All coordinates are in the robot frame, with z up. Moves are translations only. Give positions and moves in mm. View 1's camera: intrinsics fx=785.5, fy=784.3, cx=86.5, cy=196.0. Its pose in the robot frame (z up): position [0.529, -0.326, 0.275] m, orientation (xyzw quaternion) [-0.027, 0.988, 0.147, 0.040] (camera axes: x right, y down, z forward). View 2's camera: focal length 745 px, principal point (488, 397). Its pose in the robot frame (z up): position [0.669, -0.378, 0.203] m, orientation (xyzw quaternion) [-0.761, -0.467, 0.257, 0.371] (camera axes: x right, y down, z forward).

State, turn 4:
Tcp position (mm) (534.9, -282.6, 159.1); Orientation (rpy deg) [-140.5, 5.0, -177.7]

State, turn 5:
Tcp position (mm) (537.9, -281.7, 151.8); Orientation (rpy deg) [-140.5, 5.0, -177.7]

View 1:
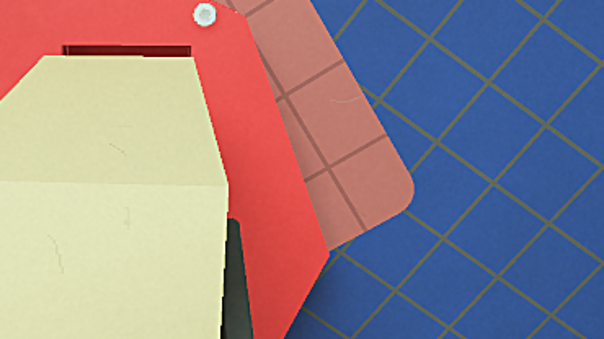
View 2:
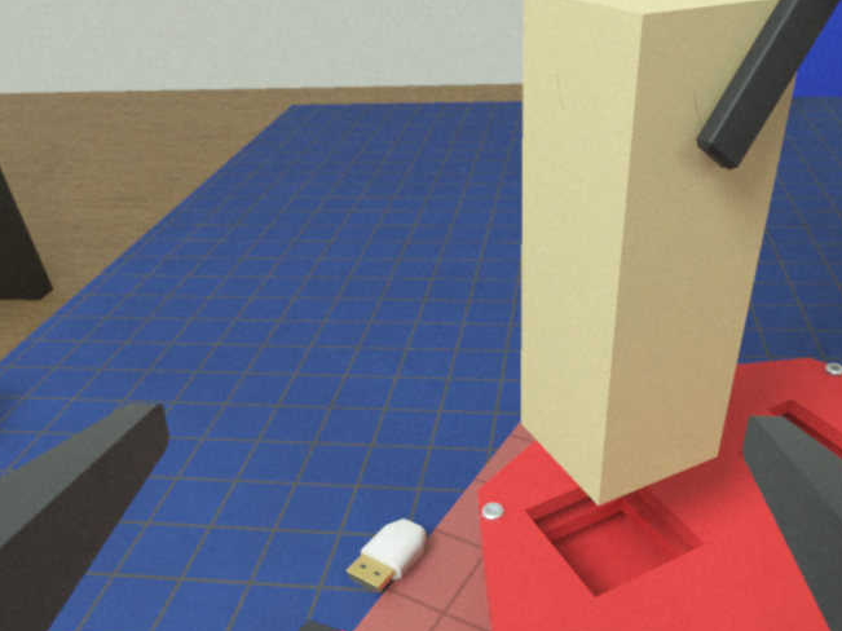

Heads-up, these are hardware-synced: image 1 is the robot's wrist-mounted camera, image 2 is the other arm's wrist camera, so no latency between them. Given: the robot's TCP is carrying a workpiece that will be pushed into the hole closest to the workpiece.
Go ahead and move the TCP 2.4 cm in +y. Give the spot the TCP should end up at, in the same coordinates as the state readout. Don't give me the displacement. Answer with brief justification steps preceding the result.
Now at (537.9, -281.7, 151.8)
Move by (0.0, 24.0, 0.0)
x: 537.9 + 0.0 = 537.9
y: -281.7 + 24.0 = -257.7
z: 151.8 + 0.0 = 151.8
Answer: (537.9, -257.7, 151.8)
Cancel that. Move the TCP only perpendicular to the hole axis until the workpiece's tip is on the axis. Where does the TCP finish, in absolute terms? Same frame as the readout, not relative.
(537.2, -280.2, 151.8)
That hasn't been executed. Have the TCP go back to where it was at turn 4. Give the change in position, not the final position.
(-3.0, -0.9, 7.3)
